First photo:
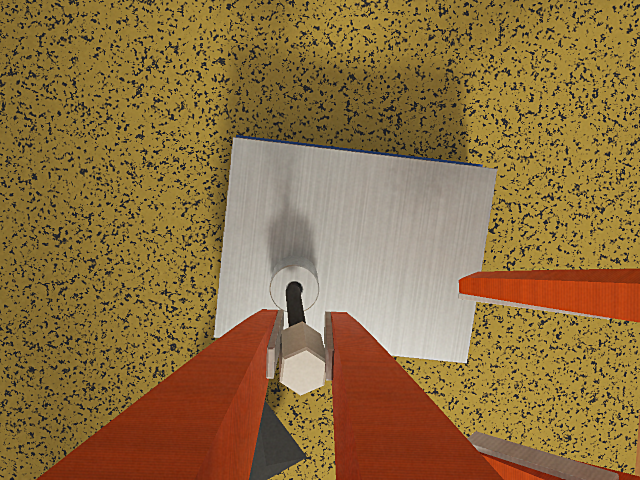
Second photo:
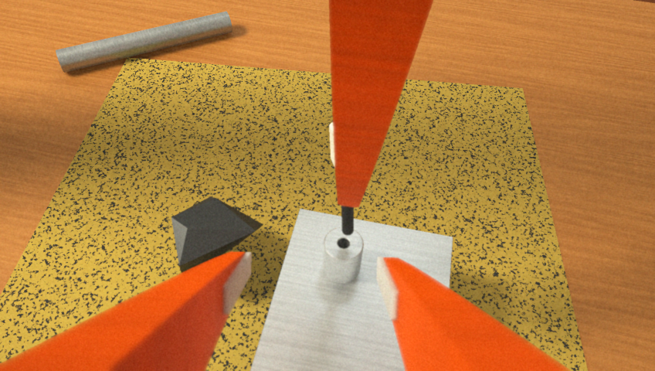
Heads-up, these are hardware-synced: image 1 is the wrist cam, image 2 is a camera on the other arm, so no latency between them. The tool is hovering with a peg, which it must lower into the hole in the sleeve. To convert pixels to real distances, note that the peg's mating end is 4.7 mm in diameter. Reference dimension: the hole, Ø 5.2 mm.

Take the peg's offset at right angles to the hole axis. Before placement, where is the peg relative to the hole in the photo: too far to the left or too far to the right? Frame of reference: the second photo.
It's too far to the right.
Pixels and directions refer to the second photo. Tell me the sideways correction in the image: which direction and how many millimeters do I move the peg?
Left, 1.1 mm
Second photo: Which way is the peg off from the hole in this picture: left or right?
right
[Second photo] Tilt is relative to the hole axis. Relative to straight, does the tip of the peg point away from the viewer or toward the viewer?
away
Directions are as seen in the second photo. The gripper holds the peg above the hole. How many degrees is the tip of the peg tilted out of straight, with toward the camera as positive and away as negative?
-3°
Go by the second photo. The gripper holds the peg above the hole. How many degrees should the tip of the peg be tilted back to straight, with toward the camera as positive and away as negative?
+3°
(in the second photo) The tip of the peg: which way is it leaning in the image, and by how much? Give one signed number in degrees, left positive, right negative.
-3°
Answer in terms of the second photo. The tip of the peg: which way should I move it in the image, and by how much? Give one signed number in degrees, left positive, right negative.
3°
